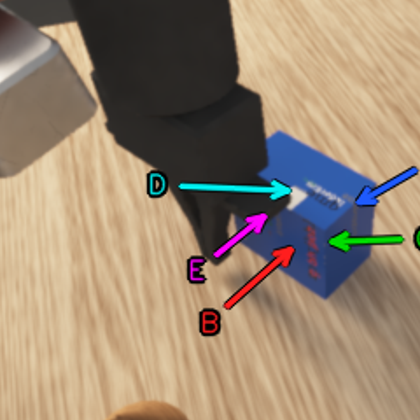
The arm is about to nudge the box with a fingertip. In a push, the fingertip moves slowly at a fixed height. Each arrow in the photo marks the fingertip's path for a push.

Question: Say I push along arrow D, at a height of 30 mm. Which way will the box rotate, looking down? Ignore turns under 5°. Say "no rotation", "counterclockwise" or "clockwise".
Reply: clockwise
